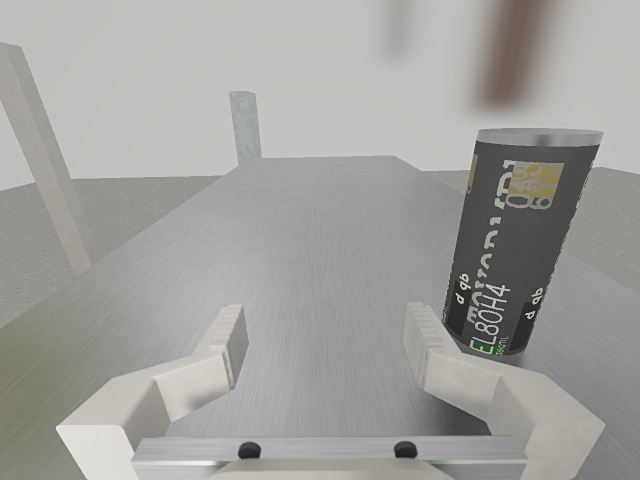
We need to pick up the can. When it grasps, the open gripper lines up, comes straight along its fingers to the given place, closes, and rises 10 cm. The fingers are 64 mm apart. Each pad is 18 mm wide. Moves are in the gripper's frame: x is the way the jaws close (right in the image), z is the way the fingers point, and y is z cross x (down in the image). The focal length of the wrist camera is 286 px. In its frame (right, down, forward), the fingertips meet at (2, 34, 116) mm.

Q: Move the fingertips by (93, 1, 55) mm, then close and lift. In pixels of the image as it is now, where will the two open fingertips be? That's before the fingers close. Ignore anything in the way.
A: (429, 258) and (541, 257)

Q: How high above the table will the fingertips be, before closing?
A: 66 mm

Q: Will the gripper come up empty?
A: Yes
